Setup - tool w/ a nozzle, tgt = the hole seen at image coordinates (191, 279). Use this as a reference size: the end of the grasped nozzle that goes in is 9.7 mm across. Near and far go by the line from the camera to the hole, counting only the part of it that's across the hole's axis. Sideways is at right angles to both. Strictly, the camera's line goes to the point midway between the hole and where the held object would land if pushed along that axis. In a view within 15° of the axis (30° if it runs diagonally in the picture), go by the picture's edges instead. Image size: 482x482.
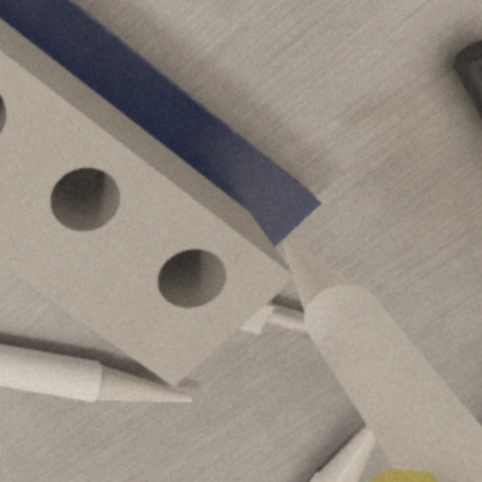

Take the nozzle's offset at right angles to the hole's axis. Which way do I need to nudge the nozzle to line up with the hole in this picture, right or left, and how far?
Left, 18.8 mm
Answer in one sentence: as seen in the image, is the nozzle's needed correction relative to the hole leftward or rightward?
Its needed correction is leftward.
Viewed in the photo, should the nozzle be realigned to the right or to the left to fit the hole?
Left
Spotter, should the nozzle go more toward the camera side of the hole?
No
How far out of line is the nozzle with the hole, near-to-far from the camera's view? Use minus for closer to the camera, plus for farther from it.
-1.0 mm
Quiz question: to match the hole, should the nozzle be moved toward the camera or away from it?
Away from it
